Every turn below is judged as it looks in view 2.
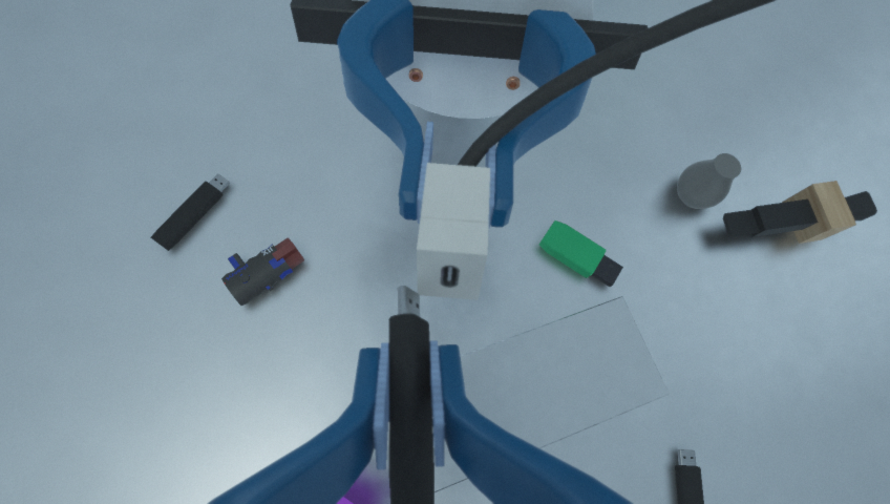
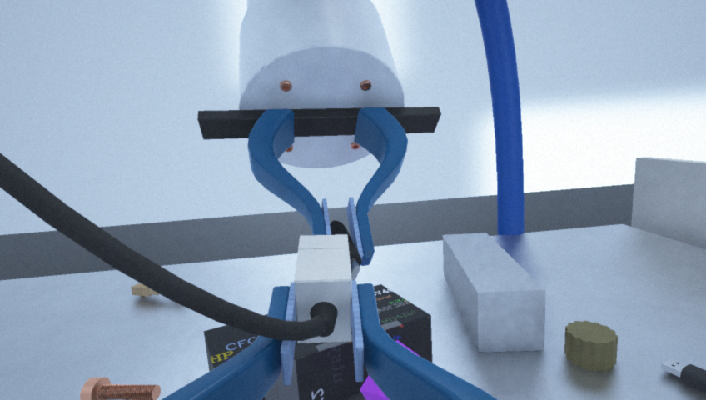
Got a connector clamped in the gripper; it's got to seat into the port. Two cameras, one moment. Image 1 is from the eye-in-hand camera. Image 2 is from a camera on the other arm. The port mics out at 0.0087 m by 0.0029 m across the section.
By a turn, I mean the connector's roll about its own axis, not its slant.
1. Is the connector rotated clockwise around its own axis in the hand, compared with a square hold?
yes

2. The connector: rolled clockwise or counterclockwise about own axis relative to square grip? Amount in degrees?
25° clockwise
